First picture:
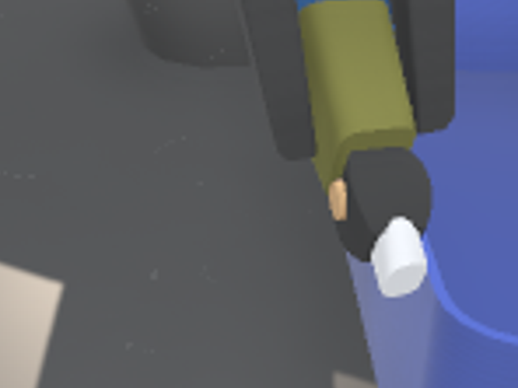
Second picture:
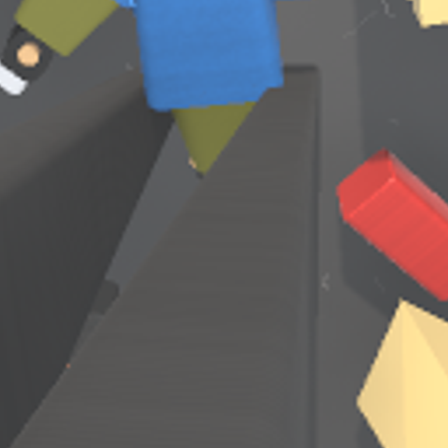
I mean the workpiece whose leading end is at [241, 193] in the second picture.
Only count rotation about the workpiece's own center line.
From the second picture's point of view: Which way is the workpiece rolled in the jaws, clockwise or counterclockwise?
Counterclockwise

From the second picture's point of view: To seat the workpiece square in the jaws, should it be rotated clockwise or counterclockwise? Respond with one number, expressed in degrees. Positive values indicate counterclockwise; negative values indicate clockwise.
-9

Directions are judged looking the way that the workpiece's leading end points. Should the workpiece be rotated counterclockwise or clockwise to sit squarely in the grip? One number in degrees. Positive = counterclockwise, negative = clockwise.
-9
